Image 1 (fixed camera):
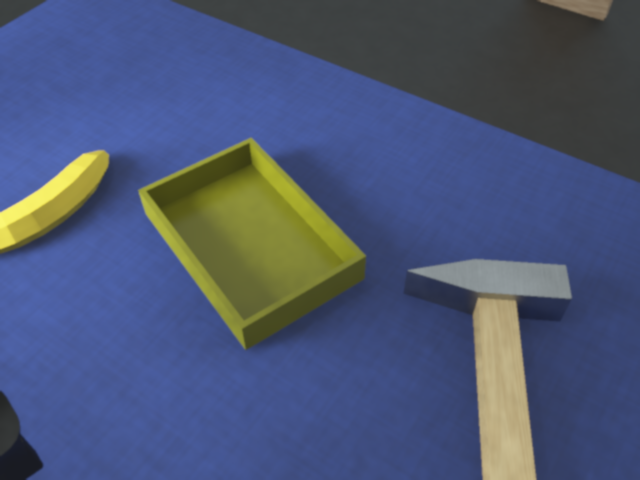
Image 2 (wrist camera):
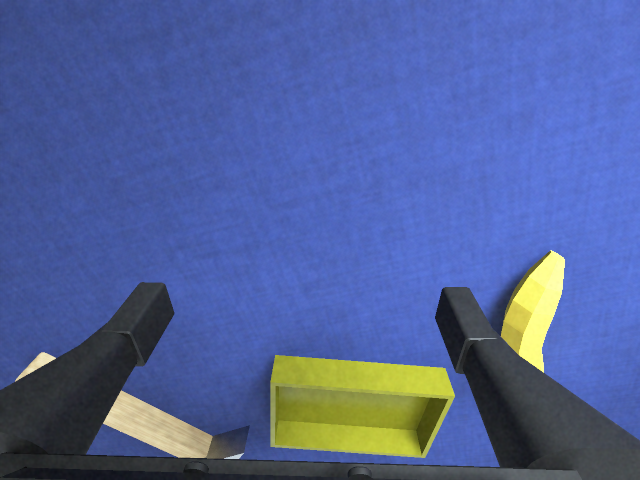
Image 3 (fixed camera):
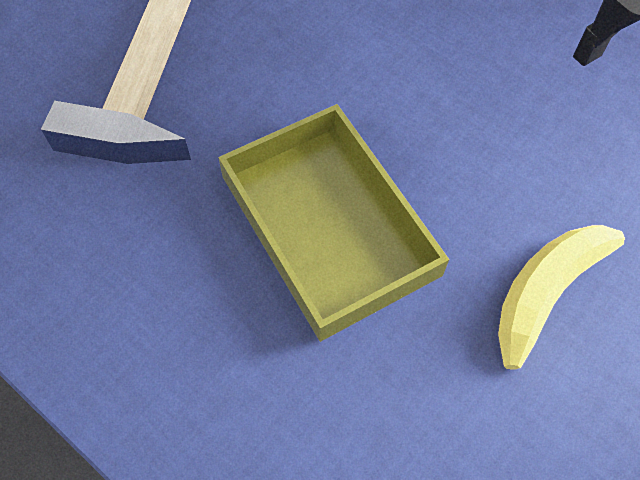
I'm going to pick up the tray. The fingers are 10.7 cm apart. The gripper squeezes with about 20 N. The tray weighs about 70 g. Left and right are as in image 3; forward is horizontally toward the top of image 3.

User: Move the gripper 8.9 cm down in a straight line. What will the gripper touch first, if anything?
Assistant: The table
